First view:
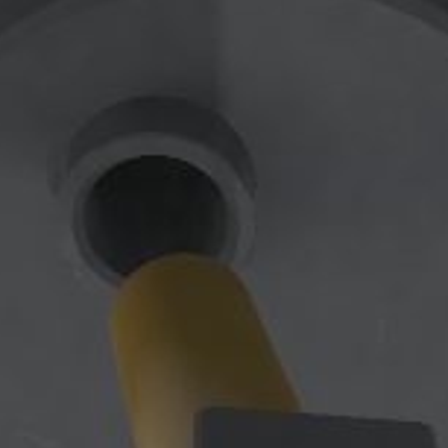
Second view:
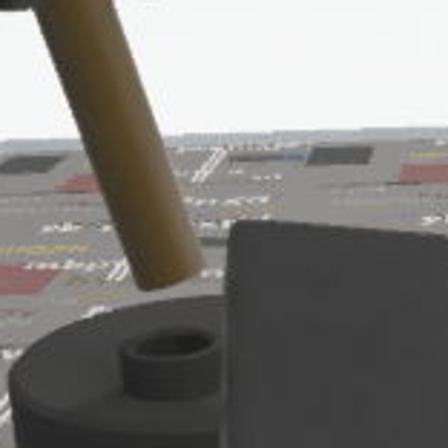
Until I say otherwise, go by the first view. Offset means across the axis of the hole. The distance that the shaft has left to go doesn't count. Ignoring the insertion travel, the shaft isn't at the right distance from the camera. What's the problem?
It's too far from the camera.

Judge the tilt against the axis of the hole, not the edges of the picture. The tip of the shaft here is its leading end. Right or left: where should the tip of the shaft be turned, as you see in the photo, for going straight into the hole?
right

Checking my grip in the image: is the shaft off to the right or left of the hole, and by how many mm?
Right, 3.7 mm

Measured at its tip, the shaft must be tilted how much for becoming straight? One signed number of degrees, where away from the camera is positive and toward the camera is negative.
-12°
